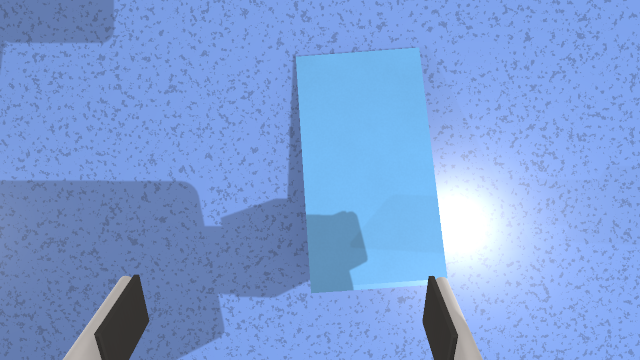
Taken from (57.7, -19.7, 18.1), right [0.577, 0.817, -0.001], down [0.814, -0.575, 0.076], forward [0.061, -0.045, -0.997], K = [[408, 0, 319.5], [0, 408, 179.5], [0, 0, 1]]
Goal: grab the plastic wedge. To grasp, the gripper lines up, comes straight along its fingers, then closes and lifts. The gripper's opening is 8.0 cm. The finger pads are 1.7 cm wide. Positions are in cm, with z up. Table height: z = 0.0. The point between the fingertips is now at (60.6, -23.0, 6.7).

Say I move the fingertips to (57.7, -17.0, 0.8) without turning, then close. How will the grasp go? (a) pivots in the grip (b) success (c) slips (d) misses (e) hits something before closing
b

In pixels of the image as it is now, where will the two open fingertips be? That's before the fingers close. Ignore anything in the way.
(277, 111) and (467, 111)

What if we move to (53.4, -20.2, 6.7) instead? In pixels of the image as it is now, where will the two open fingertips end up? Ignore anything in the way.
(67, 29) and (361, 30)

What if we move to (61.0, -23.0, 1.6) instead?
(203, 259) and (397, 259)
